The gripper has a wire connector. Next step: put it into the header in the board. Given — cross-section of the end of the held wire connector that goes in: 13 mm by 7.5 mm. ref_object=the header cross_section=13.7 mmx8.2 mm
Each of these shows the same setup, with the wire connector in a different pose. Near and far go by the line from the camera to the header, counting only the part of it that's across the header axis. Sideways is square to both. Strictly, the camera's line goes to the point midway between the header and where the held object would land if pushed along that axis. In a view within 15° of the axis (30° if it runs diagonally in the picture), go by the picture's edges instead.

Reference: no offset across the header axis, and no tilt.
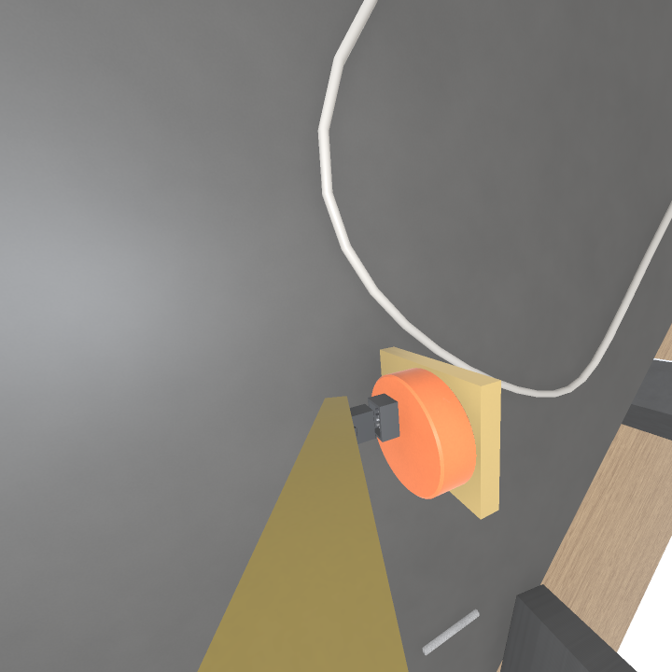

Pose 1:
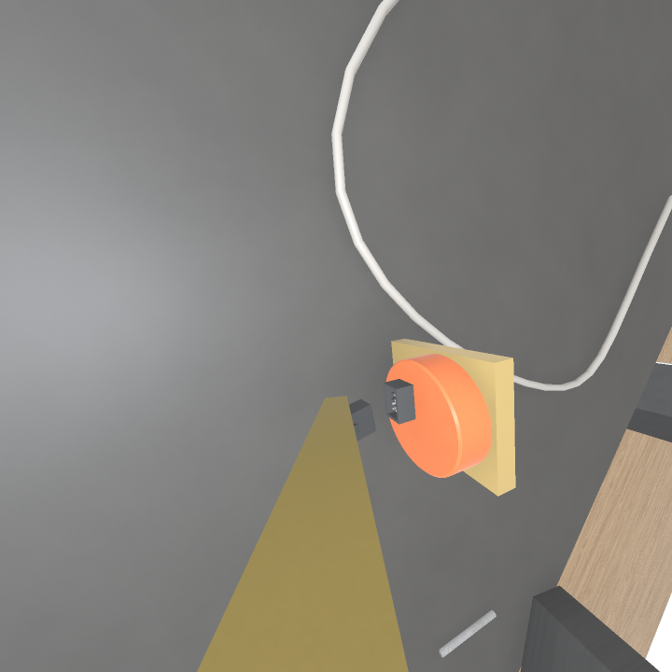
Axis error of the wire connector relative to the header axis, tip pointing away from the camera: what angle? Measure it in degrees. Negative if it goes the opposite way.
+3.1
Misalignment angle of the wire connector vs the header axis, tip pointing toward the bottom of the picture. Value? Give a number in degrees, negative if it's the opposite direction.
-9.3
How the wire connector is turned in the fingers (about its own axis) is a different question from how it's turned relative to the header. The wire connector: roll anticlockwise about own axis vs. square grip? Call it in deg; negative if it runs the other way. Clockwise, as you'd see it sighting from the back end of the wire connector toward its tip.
+0.4
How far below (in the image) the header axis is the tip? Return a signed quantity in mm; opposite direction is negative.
+2.2

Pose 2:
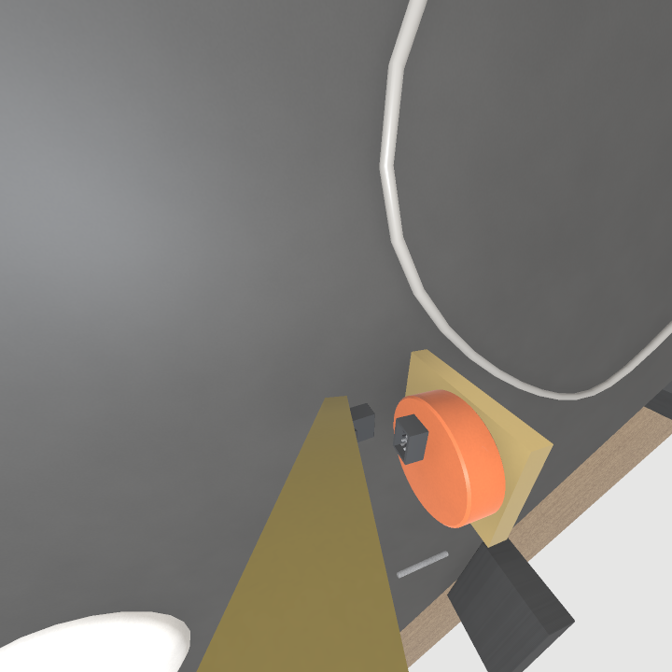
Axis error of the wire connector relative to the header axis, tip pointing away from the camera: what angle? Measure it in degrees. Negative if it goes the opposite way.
+1.0
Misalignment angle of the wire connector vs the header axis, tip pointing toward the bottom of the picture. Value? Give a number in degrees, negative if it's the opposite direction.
-3.9
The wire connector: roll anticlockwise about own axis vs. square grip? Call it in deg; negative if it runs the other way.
-15.9
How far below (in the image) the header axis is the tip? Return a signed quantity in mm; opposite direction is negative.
-11.4
